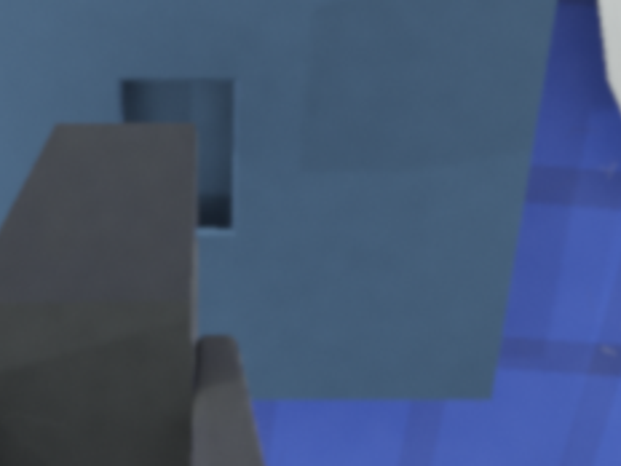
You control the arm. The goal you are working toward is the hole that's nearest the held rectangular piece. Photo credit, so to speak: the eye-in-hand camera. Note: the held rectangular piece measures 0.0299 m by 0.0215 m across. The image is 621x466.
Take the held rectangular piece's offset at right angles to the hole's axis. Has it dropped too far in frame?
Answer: No
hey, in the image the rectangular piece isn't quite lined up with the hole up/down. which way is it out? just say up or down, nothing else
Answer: up
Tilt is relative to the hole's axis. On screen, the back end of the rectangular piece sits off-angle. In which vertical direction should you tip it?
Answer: Up
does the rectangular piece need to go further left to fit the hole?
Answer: no
